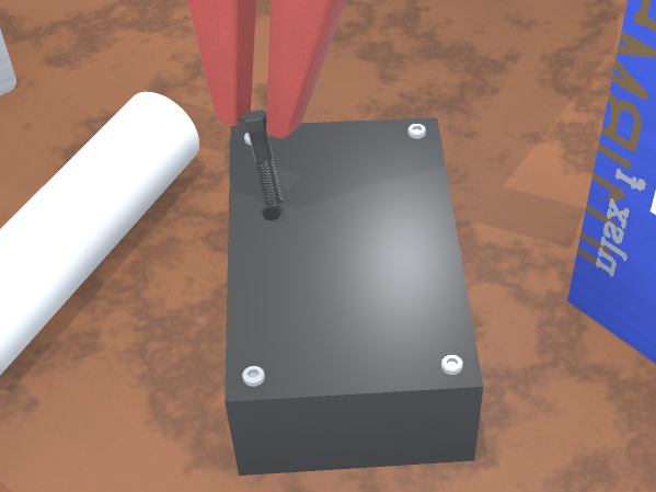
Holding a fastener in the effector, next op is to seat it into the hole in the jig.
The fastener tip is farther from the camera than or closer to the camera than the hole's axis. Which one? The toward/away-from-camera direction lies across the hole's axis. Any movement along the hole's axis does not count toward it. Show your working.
Leading end at (274,203), hole at (271,212)
Gap along the axis ≈ 4.6 mm
Pushed straight in, it lands at (276,219)
Its miss has a component of 6.8 px closer to the camera
Scale that way ≈ 3.09 px/mm
Offset = 6.8 / 3.09 = 2.2 mm
Final answer: closer
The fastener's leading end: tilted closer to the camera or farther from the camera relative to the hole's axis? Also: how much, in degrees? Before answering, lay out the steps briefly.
Leading end at (274,203)
10 mm back along its center line: (264,159)
If it were straight, that would be at (270,166)
The difference has a component of 10.9 px farther from the camera
At about 3.09 px/mm, that's 10.9 / 3.09 = 3.5 mm
Its upper end leans asin(3.5 / 10) = 20° that way, so its leading end points closer to the camera
Final answer: 20° closer
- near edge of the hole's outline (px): (272,219)
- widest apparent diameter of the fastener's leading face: 18 px
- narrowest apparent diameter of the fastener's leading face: 7 px
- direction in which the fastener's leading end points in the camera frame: [0.15, 0.84, 0.53]
